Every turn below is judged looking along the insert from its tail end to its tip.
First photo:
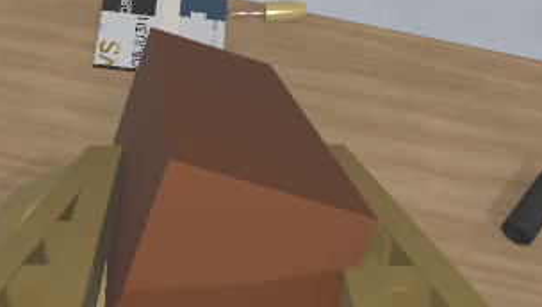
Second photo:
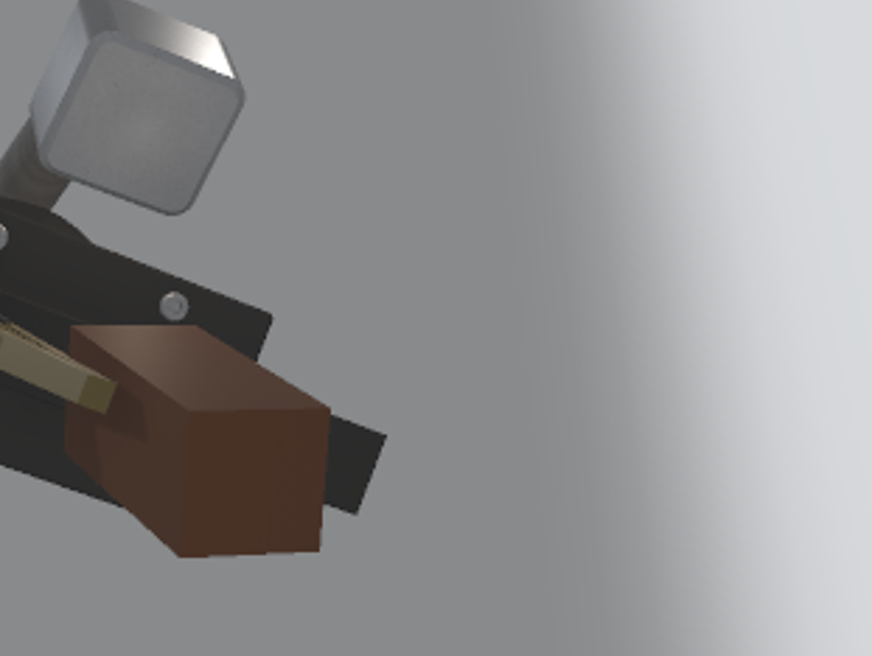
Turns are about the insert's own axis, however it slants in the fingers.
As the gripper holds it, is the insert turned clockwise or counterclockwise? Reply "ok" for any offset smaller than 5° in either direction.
Clockwise
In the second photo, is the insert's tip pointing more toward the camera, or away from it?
Toward
